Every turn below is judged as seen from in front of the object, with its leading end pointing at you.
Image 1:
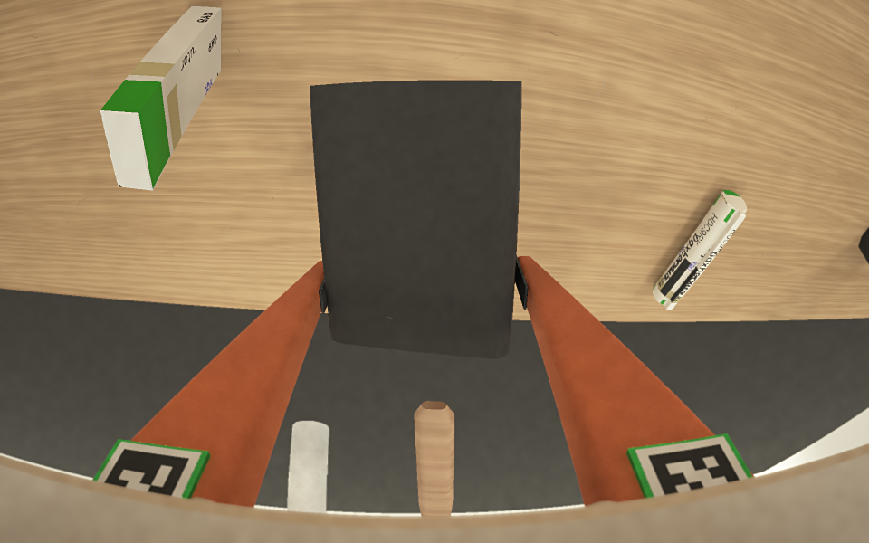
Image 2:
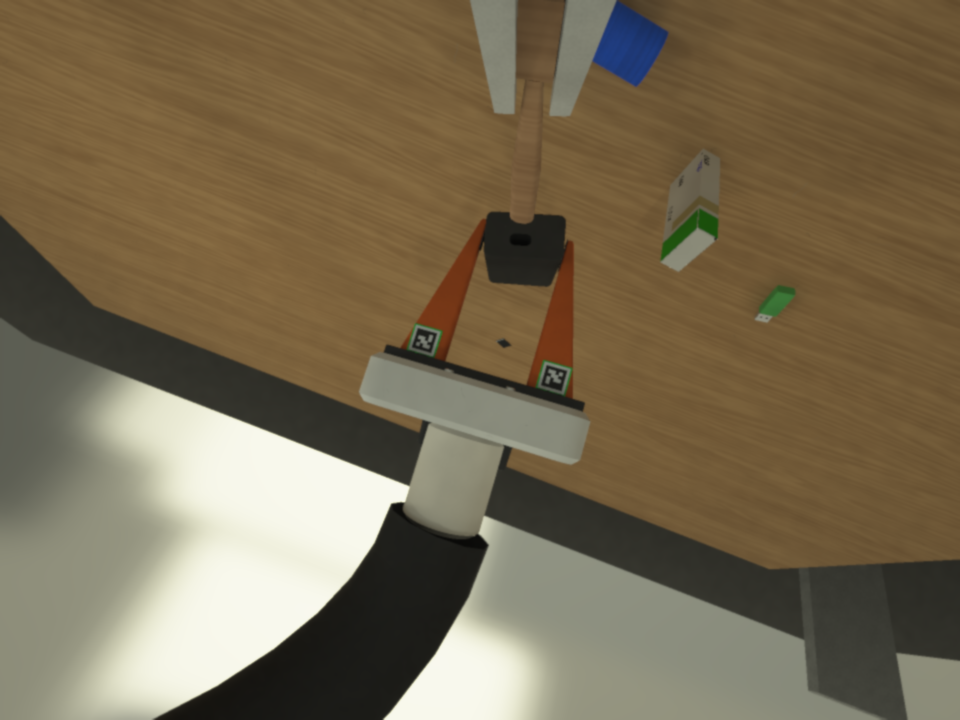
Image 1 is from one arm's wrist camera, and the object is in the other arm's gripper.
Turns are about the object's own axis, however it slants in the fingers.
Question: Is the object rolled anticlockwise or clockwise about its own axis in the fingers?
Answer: Anticlockwise
